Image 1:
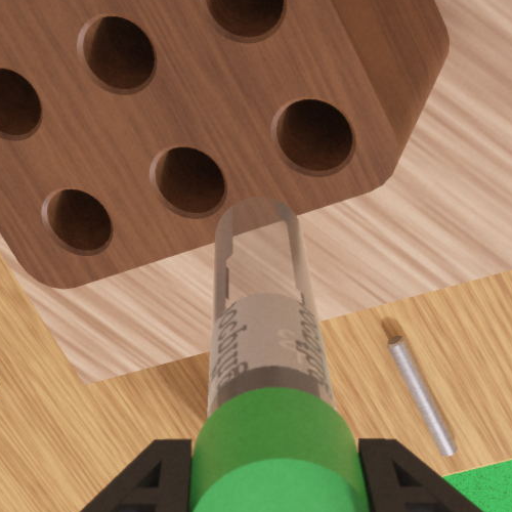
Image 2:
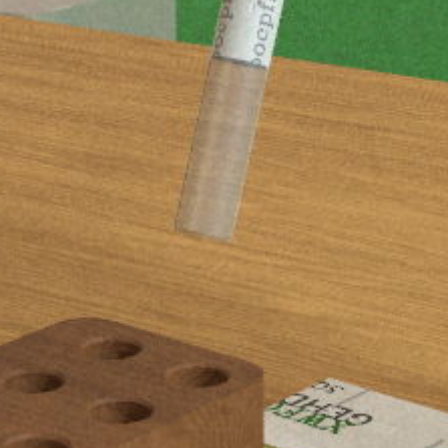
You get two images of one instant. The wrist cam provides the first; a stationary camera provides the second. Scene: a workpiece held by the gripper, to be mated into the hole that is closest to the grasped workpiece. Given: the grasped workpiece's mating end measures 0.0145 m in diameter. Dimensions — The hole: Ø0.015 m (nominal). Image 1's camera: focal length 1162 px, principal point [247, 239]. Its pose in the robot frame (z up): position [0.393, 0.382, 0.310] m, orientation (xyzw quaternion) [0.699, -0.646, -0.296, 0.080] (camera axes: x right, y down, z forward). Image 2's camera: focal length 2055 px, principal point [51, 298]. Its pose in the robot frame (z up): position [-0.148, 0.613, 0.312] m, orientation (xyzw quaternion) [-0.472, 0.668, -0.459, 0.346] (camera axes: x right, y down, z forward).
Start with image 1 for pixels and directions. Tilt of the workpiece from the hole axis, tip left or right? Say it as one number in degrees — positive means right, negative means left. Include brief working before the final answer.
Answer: Tip at [258, 237]
50 mm back along its center line: [268, 366]
If it were straight, that would be at [142, 427]
The difference has a component of 119.9 px right
At about 7.59 px/mm, that's 119.9 / 7.59 = 15.8 mm
Its back end leans asin(15.8 / 50) = 18° that way, so its tip points left
So: -18

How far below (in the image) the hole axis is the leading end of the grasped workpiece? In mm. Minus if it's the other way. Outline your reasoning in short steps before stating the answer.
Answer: Tip at [258, 237], hole at [312, 137]
Gap along the axis ≈ 36.4 mm
Pushed straight in, it lands at [316, 142]
Its miss has a component of 4.6 px toward the bottom of the picture
Scale that way ≈ 4.74 px/mm
Offset = 4.6 / 4.74 = 1.0 mm
So: 1.0

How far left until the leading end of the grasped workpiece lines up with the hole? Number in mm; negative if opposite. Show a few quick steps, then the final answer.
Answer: Tip at [258, 237], hole at [312, 137]
Gap along the axis ≈ 36.4 mm
Pushed straight in, it lands at [316, 142]
Its miss has a component of 4.2 px right
Scale that way ≈ 5.14 px/mm
Offset = 4.2 / 5.14 = 0.8 mm
So: 0.8

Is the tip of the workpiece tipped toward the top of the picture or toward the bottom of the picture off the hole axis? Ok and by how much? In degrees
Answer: 12° down
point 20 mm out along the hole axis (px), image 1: [282, 185]
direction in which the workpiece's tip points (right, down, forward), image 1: [-0.01, -0.32, 0.95]
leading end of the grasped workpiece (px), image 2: [201, 237]
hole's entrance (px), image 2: [197, 374]
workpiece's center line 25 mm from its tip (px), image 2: [223, 136]
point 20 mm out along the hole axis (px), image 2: [197, 299]
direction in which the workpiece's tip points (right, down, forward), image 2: [-0.21, 0.98, 0.03]
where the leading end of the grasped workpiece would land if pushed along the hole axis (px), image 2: [202, 375]
